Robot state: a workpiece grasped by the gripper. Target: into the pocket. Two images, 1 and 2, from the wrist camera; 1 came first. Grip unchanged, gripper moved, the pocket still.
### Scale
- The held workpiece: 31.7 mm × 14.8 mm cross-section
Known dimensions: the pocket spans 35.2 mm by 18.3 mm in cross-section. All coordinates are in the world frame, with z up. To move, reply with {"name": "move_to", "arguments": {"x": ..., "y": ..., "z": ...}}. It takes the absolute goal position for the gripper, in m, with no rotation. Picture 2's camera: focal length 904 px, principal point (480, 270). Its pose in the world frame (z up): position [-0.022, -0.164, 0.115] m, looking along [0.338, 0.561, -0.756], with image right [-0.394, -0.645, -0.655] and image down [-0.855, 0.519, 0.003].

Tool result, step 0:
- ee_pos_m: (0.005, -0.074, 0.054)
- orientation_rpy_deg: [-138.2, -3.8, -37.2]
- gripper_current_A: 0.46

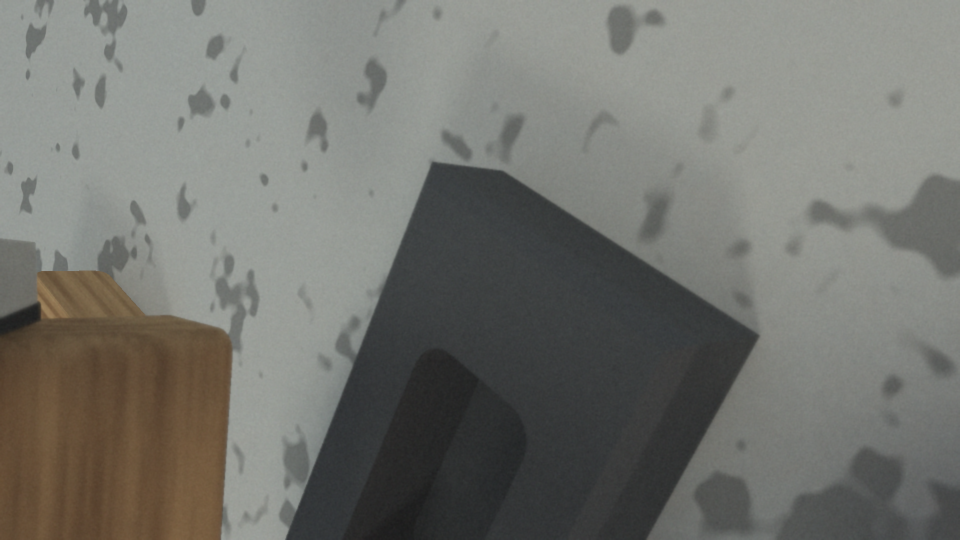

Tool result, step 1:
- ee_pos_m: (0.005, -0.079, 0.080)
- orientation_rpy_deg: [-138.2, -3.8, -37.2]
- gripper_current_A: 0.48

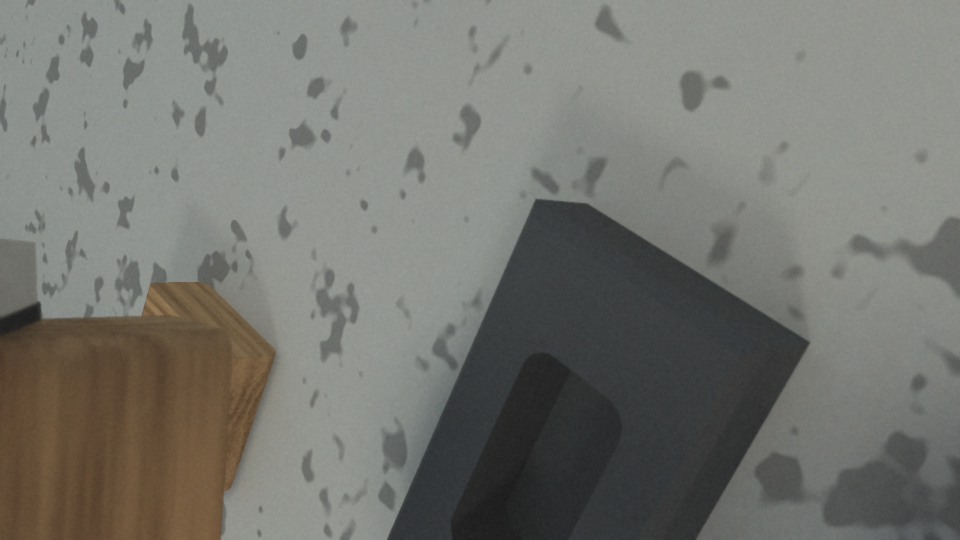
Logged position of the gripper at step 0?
(0.005, -0.074, 0.054)
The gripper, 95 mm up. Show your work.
Now at (0.005, -0.079, 0.080)
Move by (0.000, 0.000, 0.095)
x: 0.005 + 0.000 = 0.005
y: -0.079 + 0.000 = -0.079
z: 0.080 + 0.095 = 0.175
Answer: {"name": "move_to", "arguments": {"x": 0.005, "y": -0.079, "z": 0.175}}
